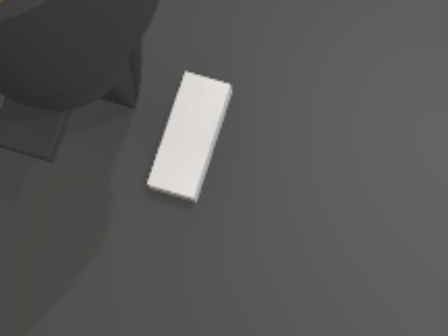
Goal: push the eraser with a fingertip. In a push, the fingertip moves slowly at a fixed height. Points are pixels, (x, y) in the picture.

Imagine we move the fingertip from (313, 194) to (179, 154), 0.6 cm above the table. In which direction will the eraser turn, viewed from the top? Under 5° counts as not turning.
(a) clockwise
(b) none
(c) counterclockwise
a
